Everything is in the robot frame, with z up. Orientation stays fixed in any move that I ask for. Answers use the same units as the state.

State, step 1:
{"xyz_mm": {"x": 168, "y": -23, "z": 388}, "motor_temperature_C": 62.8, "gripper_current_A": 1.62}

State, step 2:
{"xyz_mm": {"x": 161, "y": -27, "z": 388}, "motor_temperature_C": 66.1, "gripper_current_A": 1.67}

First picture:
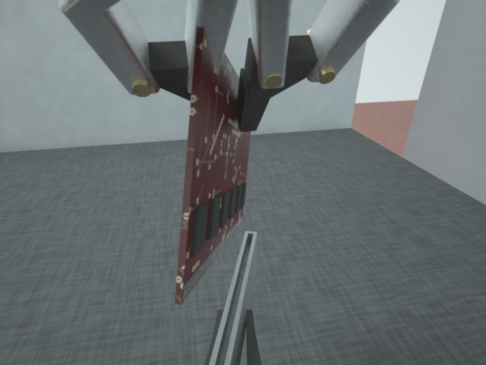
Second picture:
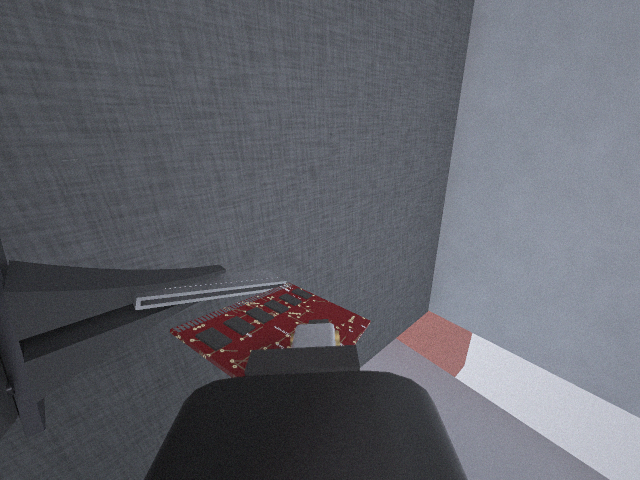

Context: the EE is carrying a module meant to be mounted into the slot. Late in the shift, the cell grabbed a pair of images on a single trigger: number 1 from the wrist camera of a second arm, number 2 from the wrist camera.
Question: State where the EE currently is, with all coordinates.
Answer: {"x": 161, "y": -27, "z": 388}

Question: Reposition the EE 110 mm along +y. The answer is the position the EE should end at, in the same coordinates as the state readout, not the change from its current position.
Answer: {"x": 161, "y": 83, "z": 388}

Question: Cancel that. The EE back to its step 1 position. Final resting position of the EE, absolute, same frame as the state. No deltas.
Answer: {"x": 168, "y": -23, "z": 388}
